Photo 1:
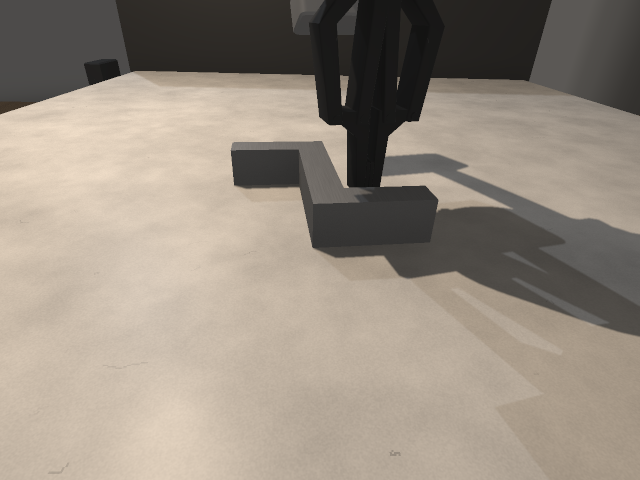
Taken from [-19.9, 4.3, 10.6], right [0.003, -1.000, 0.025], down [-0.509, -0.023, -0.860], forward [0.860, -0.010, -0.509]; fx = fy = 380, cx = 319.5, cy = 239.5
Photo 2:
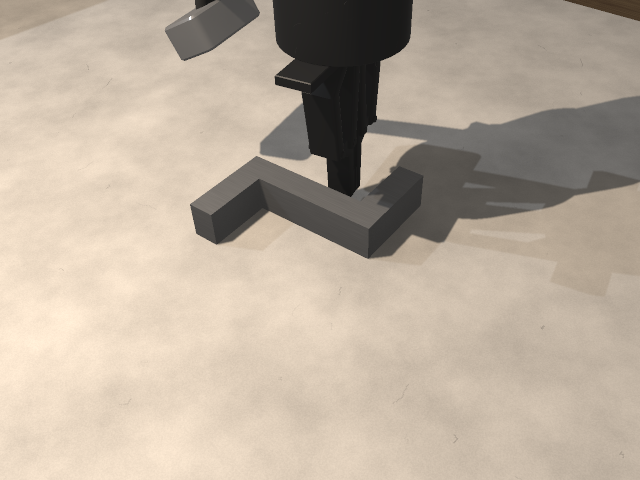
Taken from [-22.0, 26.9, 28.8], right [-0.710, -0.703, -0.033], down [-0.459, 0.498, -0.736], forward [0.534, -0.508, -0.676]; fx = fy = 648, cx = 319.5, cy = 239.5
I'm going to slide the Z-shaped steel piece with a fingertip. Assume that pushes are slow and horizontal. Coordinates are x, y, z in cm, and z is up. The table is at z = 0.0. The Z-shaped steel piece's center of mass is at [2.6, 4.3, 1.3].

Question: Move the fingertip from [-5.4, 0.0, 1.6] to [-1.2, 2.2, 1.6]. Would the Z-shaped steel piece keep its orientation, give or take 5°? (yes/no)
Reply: yes
